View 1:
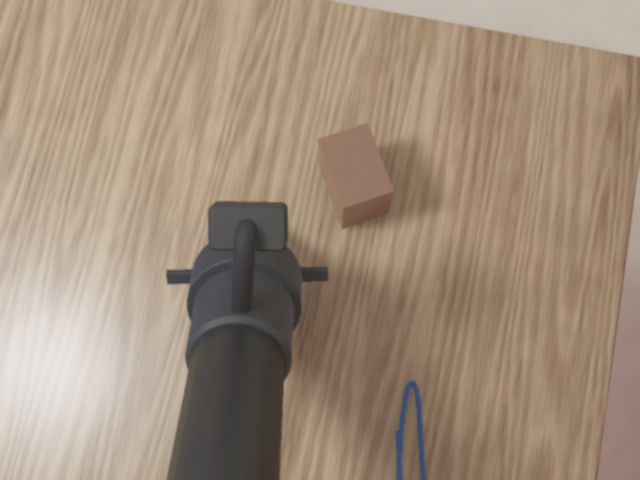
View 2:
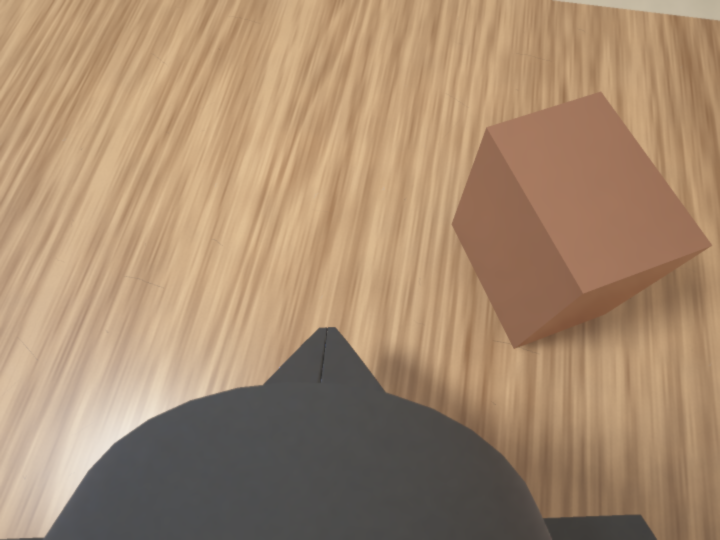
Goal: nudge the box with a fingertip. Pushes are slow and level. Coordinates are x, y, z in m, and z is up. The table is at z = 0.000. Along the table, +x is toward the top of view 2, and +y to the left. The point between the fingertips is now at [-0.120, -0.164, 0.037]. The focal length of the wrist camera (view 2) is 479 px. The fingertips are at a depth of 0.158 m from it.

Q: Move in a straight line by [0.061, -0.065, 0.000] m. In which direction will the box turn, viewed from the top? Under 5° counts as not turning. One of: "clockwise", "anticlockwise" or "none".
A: clockwise
